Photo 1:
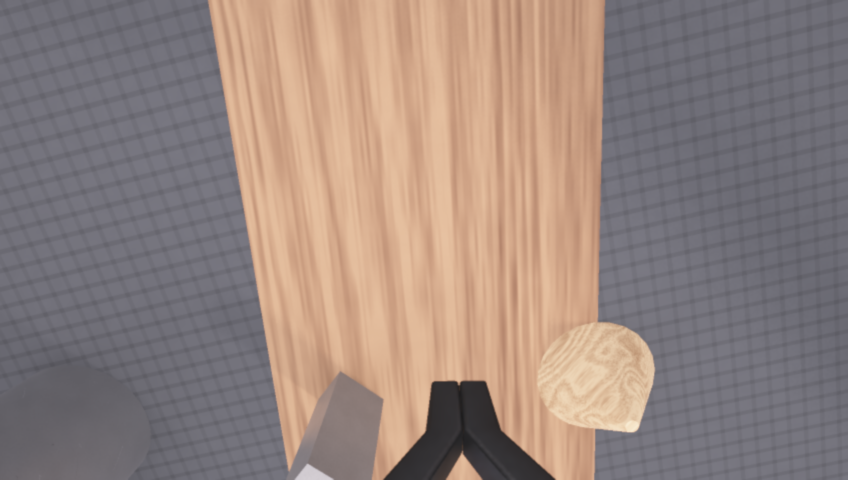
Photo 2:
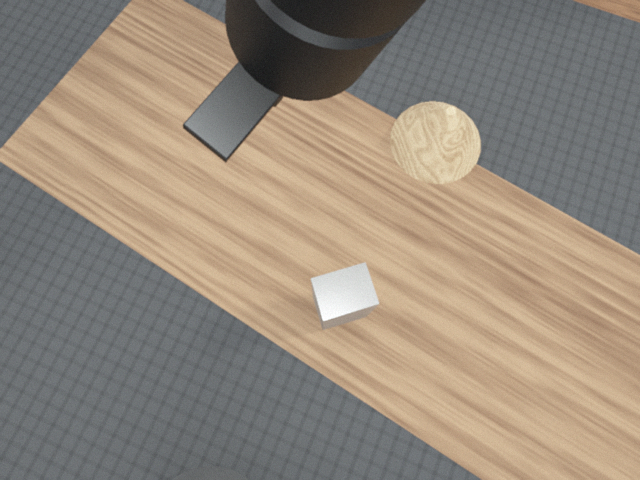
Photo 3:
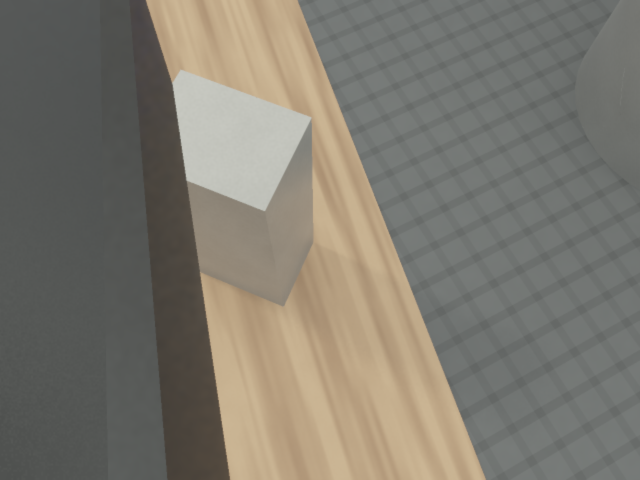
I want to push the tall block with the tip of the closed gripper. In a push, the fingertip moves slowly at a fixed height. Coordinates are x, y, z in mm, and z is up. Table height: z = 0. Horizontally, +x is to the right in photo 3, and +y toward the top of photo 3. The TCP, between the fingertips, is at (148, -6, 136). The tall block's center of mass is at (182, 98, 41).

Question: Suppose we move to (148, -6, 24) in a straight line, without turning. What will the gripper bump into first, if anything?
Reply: Nothing
